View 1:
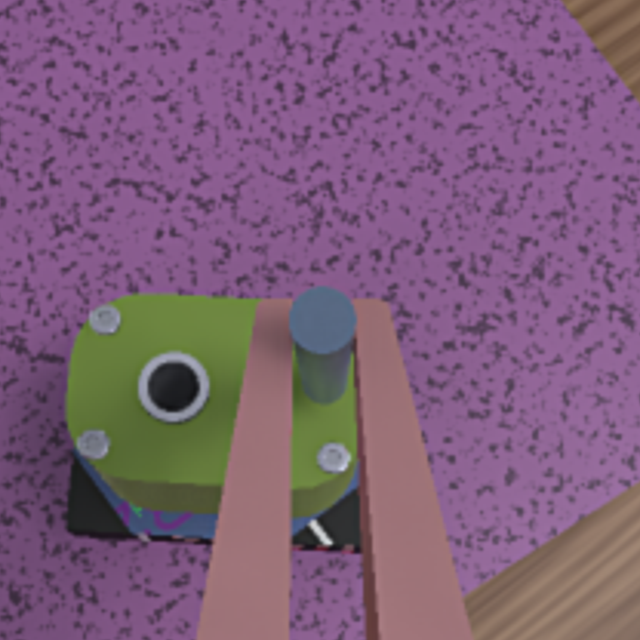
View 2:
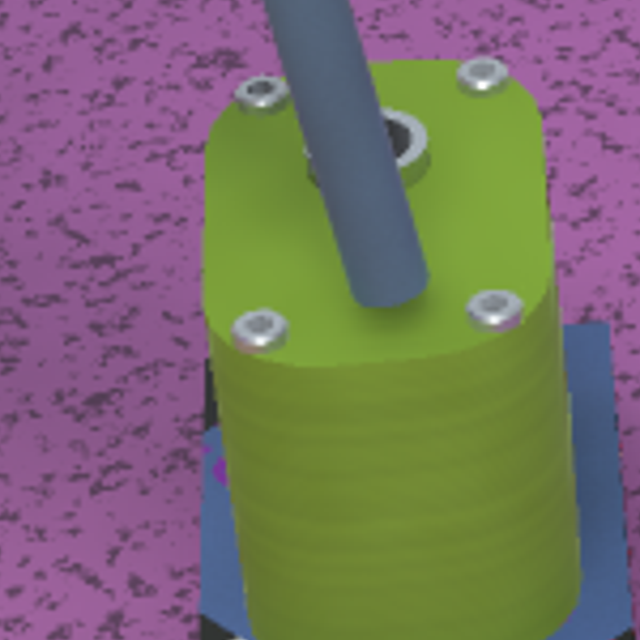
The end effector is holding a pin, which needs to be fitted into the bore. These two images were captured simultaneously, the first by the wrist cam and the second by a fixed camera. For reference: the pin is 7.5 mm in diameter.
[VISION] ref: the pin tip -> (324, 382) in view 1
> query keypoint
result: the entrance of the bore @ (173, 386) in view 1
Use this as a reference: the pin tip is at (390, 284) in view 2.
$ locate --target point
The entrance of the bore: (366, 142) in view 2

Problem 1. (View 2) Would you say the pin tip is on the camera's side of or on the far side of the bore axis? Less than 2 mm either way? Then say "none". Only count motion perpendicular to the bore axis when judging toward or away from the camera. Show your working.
View 2: bottom at (390, 284), bore at (366, 142)
View 1: bottom at (324, 382), bore at (173, 386)
Let g be the gap along the axis, d the offset away from view 2's camera, and s the offset to the right in view 2
s ≈ 0.7 mm
In view 2 it looks -13.6 mm out along the axis: 0.83 g + 0.56 d = -13.6
In view 1 it looks 23.9 mm across the axis (right is positive): -0.93 d + 0.36 s = 23.9
Solving: g = 0.8 mm, d = -25.4 mm
Answer: camera's side
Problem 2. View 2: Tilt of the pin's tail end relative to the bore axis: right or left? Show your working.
Bottom at (390, 284)
30 mm back along its center line: (311, 20)
If it were straight, that would be at (358, 17)
The difference has a component of 46.8 px left
At about 11.23 px/mm, that's 46.8 / 11.23 = 4.2 mm
Its tail end leans asin(4.2 / 30) = 8° that way, so its bottom points right
Answer: left
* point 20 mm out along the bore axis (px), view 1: (162, 357)
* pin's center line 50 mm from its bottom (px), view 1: (323, 347)
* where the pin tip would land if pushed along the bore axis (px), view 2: (391, 290)
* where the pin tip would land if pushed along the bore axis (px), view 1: (324, 383)
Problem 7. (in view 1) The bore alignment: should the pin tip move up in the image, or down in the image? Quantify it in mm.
down, 0.5 mm
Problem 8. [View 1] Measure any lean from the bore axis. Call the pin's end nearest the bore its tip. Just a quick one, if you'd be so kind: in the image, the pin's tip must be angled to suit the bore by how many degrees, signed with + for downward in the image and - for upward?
+8°
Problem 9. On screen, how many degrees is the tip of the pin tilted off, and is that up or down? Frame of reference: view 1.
8°, up
